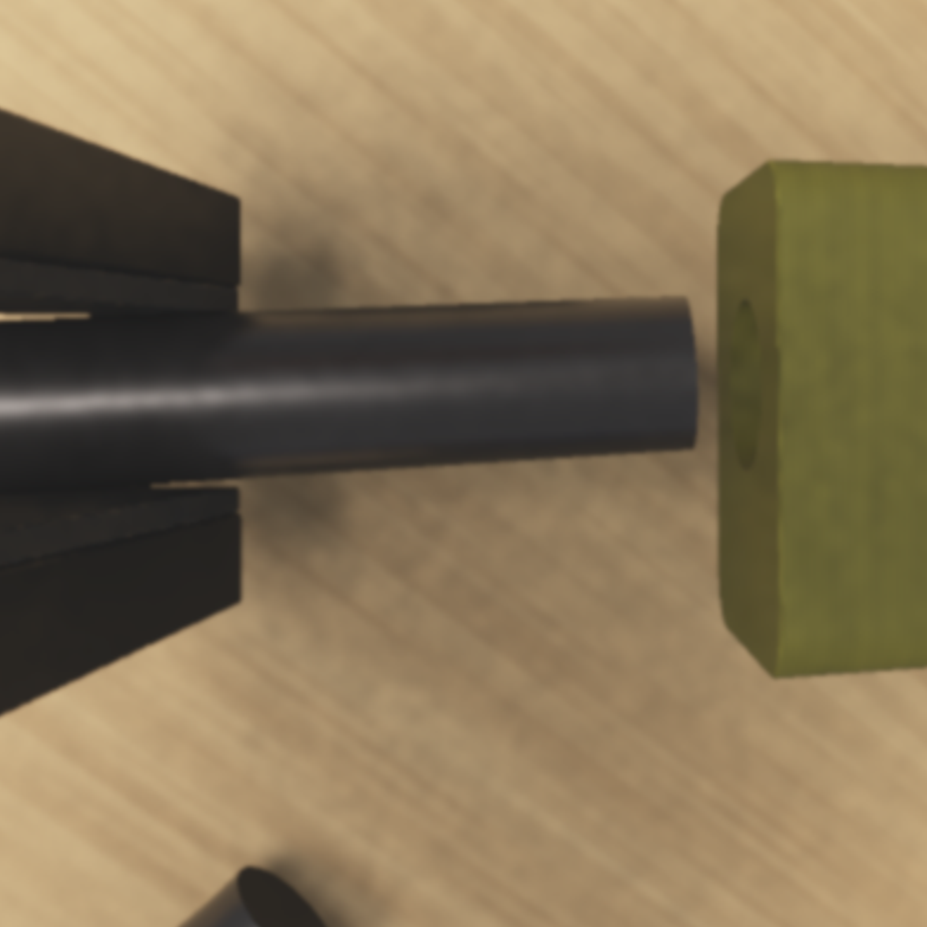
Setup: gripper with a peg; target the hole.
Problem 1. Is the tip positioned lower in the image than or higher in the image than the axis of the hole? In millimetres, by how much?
1.3 mm higher
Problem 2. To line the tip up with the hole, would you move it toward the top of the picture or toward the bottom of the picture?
down
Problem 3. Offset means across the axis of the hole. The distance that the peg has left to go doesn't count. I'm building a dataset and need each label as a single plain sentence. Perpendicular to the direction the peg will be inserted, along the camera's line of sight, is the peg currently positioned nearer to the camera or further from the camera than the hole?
It is positioned nearer to the camera.
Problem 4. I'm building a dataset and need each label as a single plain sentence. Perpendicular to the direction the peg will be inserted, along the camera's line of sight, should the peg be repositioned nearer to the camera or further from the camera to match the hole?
It should be repositioned further from the camera.
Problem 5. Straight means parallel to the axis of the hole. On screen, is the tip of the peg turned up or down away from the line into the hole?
up
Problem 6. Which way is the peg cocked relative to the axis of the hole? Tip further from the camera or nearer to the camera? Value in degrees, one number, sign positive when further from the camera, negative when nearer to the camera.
-1
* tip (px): [688, 372]
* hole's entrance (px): [744, 385]
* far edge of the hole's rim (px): [729, 384]
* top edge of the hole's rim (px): [744, 299]
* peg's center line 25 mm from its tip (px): [419, 386]
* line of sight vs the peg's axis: 83°
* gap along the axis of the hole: 7.9 mm
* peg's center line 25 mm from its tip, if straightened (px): [418, 374]
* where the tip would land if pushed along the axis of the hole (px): [767, 372]
